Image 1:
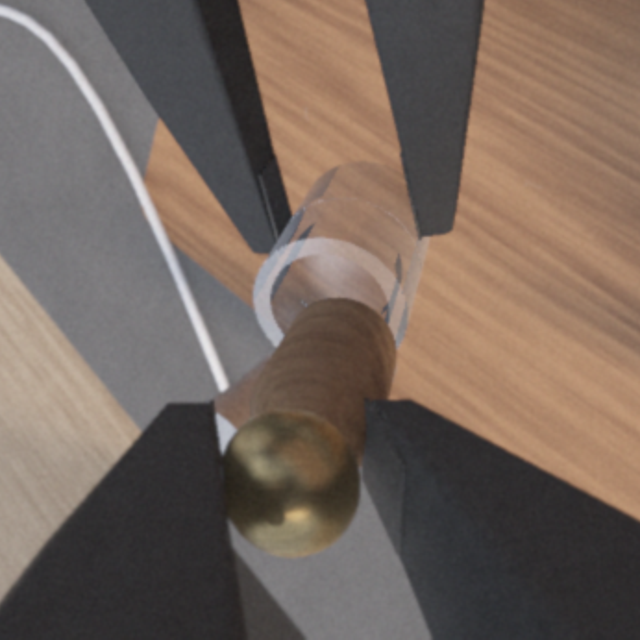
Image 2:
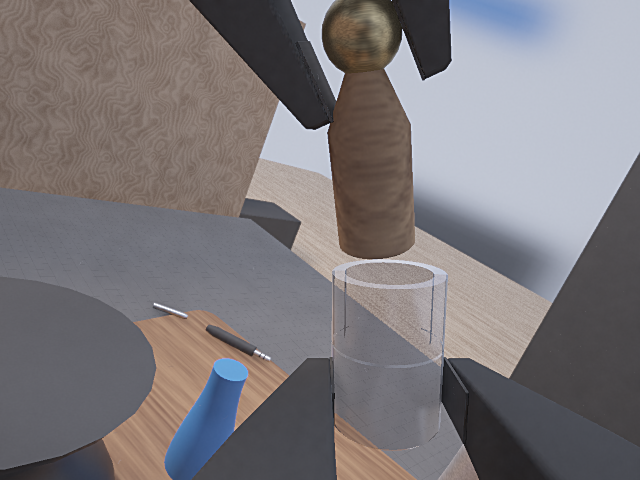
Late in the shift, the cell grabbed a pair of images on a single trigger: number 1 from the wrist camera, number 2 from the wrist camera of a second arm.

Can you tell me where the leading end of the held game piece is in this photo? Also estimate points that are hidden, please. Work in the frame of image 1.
(341, 349)

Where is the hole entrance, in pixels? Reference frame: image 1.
(328, 308)

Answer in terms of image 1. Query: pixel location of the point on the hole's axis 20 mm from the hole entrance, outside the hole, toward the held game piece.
(301, 370)

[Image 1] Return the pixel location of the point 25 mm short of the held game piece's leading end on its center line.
(318, 405)

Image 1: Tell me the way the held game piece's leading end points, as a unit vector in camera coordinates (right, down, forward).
[0.31, -0.16, 0.94]

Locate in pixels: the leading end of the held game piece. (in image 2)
(376, 243)

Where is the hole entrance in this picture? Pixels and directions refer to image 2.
(389, 272)

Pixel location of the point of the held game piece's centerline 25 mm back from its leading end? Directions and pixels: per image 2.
(369, 143)

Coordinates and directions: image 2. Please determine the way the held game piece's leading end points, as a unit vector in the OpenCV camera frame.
[0.11, 0.91, 0.39]

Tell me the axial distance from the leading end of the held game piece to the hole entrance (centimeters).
0.62

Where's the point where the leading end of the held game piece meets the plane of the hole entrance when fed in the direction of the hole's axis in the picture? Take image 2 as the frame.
(376, 267)

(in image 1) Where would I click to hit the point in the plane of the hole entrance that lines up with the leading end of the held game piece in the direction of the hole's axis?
(347, 330)

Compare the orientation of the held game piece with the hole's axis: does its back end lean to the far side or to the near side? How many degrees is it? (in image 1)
14 deg to the near side

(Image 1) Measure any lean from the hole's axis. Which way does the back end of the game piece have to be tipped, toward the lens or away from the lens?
Away from the lens

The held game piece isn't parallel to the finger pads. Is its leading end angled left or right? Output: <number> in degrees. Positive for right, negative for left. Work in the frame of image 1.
19

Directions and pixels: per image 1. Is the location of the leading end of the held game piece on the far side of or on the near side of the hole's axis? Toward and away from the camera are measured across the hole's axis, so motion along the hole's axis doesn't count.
far side

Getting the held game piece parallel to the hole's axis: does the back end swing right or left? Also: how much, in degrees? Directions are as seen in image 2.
5 deg right

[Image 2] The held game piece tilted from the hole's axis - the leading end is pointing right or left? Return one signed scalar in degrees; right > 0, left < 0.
5
